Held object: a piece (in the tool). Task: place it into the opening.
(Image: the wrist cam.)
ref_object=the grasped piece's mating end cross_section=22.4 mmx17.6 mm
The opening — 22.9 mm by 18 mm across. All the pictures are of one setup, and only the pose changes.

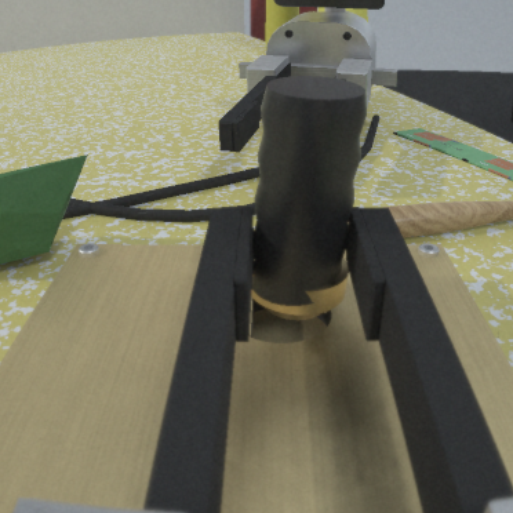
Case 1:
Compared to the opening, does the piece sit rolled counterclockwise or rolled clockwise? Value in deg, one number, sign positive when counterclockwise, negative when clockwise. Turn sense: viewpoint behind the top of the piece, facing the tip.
-26
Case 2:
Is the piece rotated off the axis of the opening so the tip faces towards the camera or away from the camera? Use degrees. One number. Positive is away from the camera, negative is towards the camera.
1
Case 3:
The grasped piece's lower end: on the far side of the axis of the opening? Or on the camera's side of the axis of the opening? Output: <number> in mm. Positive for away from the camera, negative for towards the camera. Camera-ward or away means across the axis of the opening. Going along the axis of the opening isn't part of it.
2.5
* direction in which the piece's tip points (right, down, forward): [-0.07, 0.89, 0.45]

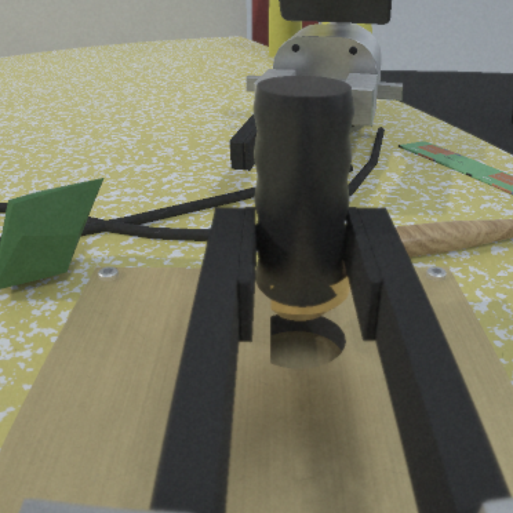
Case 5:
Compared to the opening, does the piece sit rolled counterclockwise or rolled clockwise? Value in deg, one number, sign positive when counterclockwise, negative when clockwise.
0
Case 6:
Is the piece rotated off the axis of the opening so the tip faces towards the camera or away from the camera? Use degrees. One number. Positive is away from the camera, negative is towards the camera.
0
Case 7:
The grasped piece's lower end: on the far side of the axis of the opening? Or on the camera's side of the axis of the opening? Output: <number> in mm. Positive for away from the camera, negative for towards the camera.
0.0
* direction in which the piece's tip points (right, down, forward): [0.00, 0.90, 0.43]

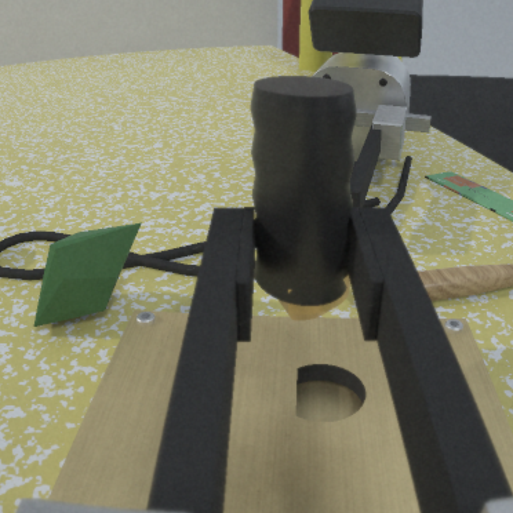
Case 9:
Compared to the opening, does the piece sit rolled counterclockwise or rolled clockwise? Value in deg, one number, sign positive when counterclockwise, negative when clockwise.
23
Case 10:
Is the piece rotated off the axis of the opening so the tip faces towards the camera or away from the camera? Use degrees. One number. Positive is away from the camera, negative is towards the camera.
0
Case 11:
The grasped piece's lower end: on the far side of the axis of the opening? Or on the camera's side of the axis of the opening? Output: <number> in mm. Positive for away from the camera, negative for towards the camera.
-1.7
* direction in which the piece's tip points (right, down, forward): [0.01, 0.90, 0.43]

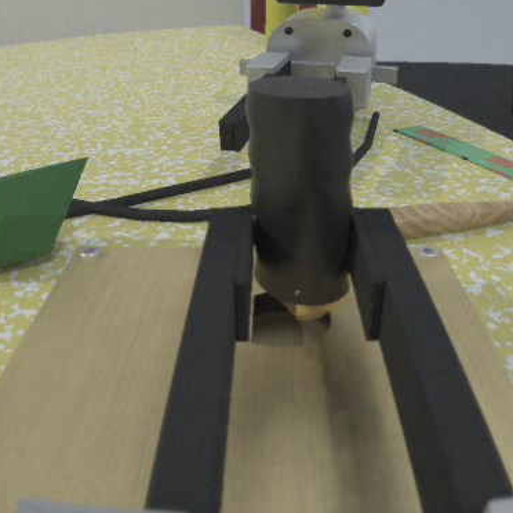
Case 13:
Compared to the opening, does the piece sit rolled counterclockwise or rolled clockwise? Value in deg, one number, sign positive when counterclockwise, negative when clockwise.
27
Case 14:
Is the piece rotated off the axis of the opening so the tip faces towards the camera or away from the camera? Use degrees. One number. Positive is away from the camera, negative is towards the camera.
0
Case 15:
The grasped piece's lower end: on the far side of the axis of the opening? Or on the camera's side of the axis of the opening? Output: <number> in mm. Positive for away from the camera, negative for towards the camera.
1.9
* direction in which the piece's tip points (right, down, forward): [0.03, 0.90, 0.44]

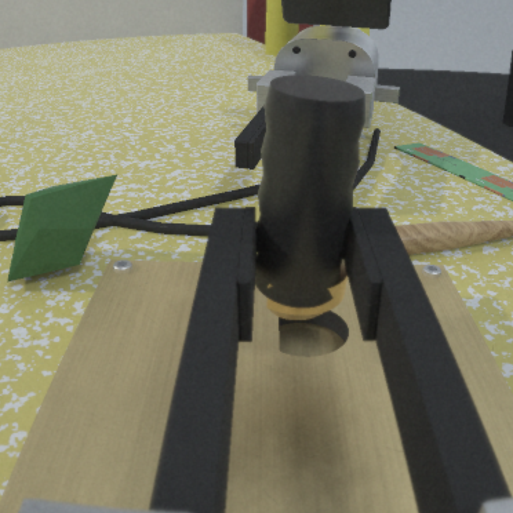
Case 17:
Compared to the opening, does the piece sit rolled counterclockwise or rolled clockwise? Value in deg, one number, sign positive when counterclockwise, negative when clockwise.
-1
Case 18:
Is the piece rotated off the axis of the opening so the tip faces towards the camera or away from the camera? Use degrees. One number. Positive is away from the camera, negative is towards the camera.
1
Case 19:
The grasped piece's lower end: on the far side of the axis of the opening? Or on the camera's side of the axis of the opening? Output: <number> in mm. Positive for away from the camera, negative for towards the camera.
-9.0
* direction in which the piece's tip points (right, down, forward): [-0.08, 0.89, 0.45]

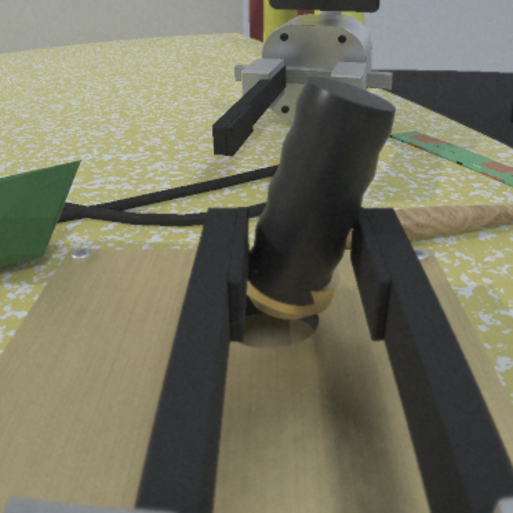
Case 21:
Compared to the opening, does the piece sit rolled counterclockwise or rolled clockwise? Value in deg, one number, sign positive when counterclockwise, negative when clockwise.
-12
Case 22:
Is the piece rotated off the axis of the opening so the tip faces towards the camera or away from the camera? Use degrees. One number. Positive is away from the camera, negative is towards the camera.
-1
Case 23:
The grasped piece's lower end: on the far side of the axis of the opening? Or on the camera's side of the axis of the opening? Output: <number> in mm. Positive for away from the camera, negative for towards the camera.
1.2
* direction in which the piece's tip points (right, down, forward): [-0.29, 0.87, 0.40]

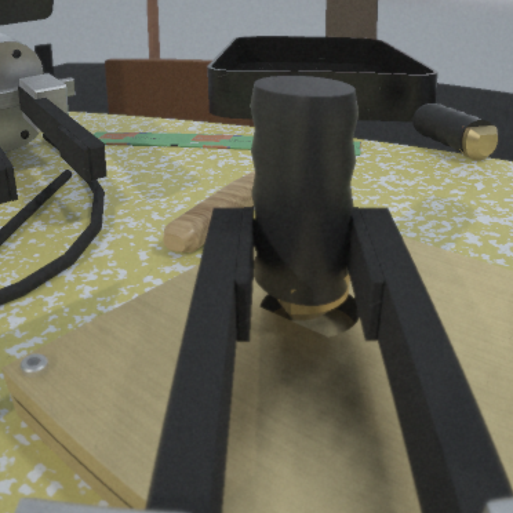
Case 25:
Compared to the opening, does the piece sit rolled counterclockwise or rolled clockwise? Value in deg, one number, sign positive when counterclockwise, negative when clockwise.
-28
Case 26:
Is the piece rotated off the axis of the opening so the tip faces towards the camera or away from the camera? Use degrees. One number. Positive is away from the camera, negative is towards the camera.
0
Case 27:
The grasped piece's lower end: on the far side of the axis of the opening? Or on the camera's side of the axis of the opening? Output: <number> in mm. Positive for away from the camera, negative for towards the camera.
1.9
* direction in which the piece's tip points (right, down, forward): [0.00, 0.90, 0.43]

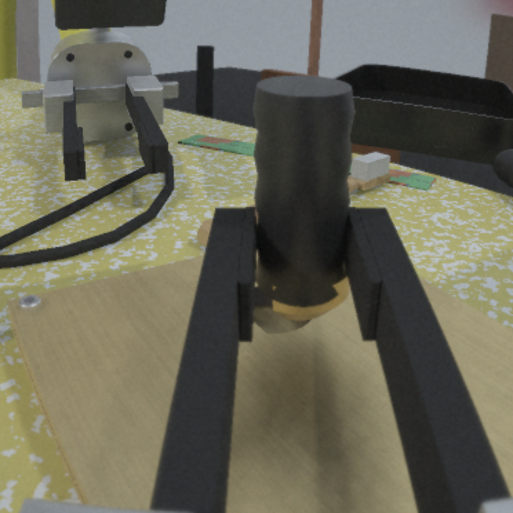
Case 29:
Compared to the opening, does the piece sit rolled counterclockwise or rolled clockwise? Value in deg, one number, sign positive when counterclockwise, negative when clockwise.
-31
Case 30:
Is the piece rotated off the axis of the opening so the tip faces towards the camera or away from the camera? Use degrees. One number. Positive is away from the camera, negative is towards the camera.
2
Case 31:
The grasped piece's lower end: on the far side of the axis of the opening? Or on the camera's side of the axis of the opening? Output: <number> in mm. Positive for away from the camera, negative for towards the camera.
-9.4
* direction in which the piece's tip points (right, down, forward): [0.00, 0.90, 0.43]
